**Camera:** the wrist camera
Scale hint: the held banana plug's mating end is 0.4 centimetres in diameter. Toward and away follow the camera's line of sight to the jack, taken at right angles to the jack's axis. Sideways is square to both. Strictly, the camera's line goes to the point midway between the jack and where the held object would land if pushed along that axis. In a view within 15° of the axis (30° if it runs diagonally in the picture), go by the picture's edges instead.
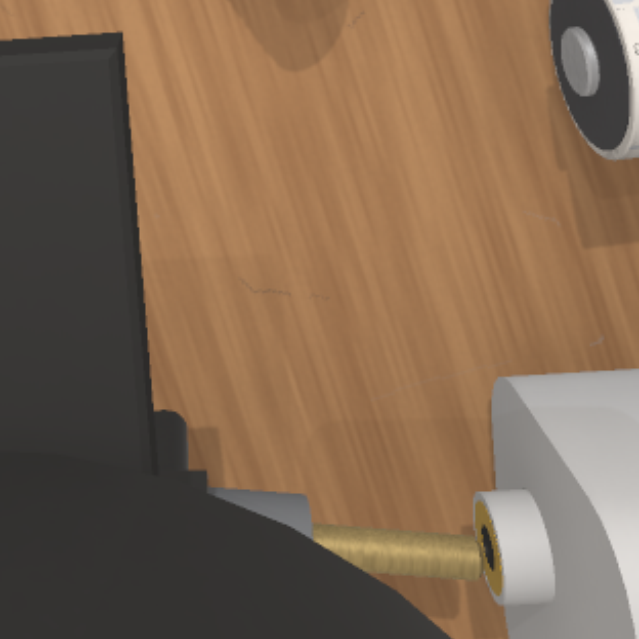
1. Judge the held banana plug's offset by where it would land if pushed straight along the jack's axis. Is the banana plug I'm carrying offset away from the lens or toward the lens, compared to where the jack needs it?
It's offset toward the lens.
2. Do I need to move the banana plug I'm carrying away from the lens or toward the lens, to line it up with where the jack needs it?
I need to move it away from the lens.
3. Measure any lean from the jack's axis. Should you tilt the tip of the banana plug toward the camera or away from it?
toward
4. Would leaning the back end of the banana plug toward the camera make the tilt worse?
Yes
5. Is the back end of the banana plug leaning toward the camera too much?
Yes
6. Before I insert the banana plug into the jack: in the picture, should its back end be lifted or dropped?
Dropped
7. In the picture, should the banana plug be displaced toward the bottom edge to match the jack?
No
